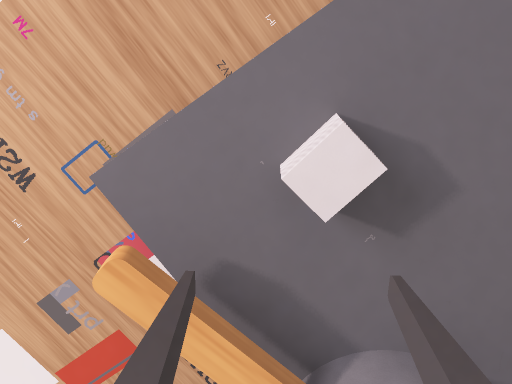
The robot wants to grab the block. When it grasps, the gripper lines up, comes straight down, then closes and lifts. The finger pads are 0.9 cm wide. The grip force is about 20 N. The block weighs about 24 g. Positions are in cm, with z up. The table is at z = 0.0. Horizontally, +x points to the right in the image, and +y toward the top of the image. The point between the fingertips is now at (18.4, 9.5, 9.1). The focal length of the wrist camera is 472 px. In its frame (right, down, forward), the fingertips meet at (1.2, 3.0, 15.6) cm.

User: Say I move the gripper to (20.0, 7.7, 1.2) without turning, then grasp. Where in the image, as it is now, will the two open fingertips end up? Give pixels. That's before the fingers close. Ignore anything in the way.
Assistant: (251, 232) and (379, 235)

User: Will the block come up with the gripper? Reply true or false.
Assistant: false
